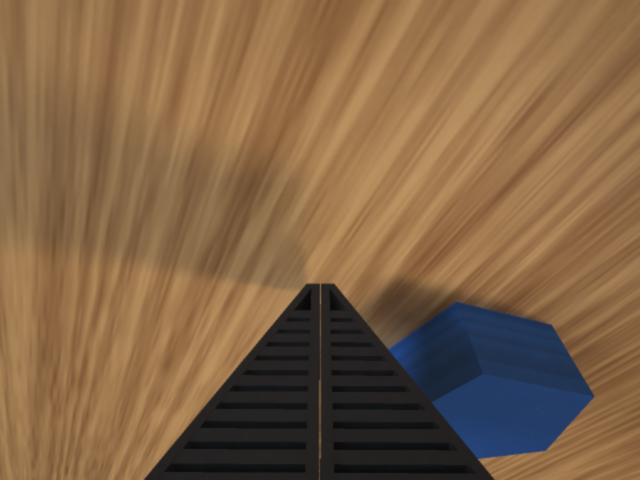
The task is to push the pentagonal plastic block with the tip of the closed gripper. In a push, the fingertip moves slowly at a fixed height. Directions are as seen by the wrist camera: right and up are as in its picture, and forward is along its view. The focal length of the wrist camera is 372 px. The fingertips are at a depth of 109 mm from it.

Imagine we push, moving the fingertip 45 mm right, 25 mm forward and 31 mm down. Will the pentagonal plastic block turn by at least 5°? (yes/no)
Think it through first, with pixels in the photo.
The push goes from (320, 303) to (445, 378).
In the photo, it goes mostly right.
The center of mass is at (474, 388). Projected to the push's height, it's at (471, 379).
The push's line passes below the center of mass.
Pushing right, below the center of mass, turns it counterclockwise.
Answer: yes
